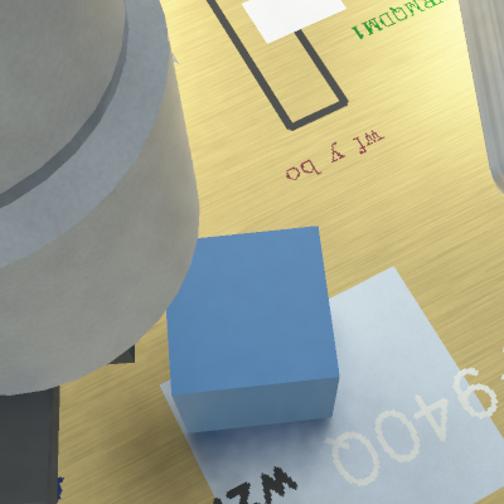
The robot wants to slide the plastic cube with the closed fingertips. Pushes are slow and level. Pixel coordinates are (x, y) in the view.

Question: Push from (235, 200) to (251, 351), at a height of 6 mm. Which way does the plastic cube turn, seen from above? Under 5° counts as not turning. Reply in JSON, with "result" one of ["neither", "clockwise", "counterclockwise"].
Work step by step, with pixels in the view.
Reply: In the view, it goes mostly down.
The center of mass is at (250, 333). Projected to the push's height, it's at (252, 350).
The push's line passes through the center of mass.
Pushing down, through the center of mass, slides it with almost no turn.
Answer: {"result": "neither"}
